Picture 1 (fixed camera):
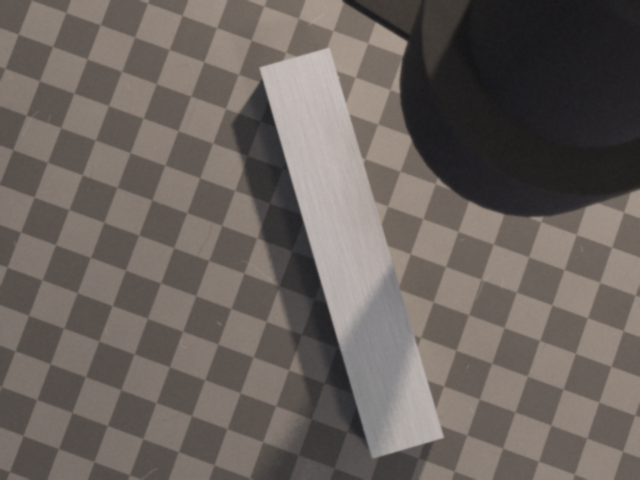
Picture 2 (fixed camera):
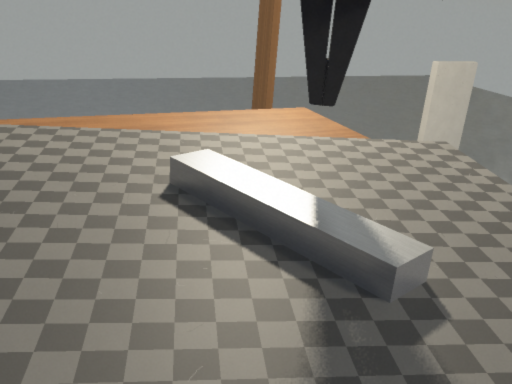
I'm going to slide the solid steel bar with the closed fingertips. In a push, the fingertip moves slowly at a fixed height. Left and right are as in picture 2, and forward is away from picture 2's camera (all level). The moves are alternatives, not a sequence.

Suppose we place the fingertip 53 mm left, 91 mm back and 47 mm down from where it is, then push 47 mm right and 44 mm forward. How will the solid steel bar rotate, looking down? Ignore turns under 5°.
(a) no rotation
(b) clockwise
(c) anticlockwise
c

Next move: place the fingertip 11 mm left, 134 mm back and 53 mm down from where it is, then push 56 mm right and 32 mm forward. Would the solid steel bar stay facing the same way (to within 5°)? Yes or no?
No

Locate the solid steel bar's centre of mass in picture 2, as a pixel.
(279, 210)

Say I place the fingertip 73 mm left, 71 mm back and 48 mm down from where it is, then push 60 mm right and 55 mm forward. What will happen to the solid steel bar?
It slides, and turns clockwise by about 40° (seen from above).

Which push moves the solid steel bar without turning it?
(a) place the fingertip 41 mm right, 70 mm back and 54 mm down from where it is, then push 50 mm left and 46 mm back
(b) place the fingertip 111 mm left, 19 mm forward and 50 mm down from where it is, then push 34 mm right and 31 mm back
(b)

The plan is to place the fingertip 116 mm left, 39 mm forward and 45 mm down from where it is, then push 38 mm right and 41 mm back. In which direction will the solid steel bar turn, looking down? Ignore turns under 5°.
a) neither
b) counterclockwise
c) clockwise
a

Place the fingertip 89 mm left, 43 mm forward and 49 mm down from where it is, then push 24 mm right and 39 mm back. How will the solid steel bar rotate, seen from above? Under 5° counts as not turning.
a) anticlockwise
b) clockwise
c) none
c

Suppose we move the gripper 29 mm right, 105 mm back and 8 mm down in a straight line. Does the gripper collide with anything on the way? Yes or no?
No

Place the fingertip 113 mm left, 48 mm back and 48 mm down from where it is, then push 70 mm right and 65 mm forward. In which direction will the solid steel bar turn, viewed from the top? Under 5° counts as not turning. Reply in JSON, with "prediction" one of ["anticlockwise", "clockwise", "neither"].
{"prediction": "clockwise"}

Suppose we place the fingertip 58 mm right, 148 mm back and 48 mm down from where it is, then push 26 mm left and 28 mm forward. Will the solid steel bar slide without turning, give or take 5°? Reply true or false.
true
